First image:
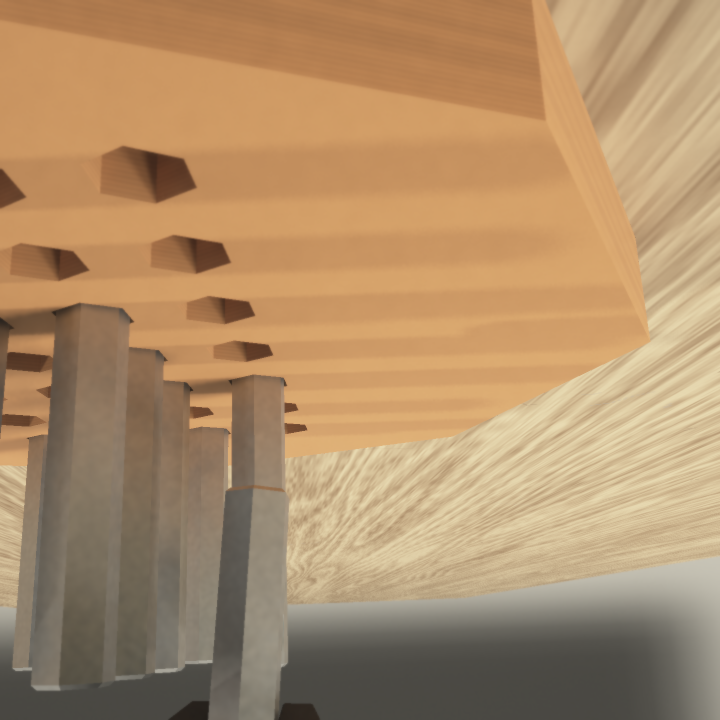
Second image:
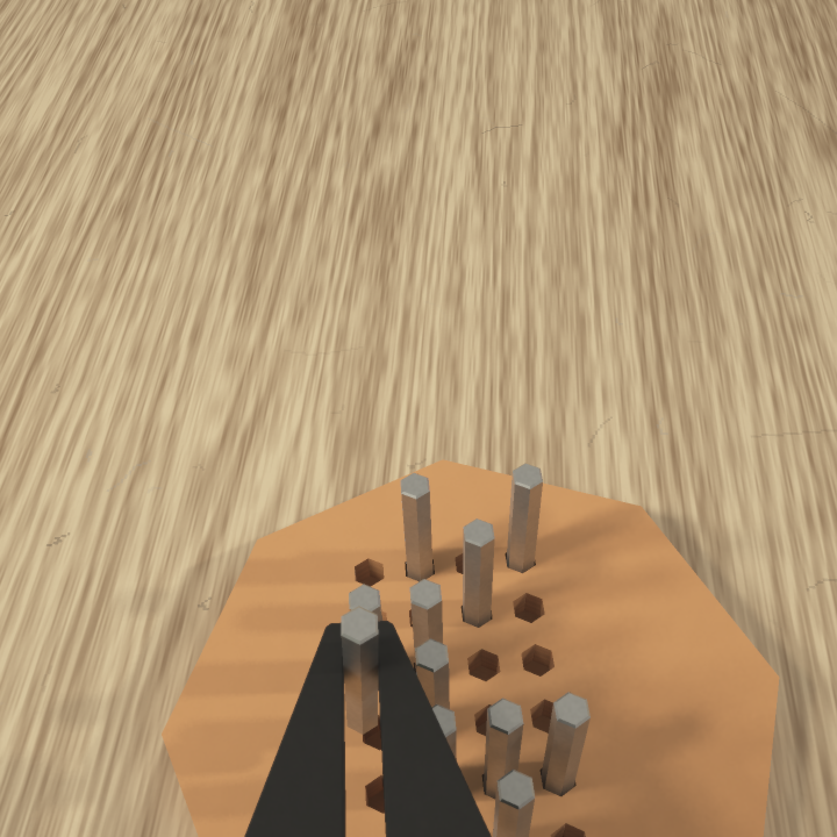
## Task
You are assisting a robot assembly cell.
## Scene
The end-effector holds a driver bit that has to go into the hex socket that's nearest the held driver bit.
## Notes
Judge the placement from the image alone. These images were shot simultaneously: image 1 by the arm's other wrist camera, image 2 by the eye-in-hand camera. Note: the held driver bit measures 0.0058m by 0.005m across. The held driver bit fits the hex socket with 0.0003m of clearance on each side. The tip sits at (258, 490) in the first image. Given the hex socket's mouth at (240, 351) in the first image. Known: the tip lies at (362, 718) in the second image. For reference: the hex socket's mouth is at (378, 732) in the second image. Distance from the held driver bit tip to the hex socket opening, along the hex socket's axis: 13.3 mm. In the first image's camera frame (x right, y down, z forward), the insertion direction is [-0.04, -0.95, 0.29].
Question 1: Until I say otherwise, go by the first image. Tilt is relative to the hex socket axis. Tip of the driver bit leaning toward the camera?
No
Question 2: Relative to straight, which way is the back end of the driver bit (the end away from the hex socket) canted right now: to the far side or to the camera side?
Camera side
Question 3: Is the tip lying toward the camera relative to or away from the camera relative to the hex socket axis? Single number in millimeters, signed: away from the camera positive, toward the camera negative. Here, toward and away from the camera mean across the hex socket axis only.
-3.2
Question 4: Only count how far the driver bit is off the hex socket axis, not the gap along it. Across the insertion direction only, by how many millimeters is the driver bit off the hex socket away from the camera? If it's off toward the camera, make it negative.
-3.2 mm
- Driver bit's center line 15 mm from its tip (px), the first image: (246, 681)
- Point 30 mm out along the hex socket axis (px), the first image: (240, 702)
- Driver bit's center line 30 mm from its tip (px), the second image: (359, 638)
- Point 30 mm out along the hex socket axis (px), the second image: (366, 653)
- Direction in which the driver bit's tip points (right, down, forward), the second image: [-0.03, 0.60, 0.80]
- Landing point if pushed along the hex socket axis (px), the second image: (368, 749)
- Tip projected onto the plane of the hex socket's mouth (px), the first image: (257, 340)
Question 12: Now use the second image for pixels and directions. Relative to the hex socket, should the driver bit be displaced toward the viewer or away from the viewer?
Away from the viewer
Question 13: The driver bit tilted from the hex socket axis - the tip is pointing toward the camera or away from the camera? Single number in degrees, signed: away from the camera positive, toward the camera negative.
3.1
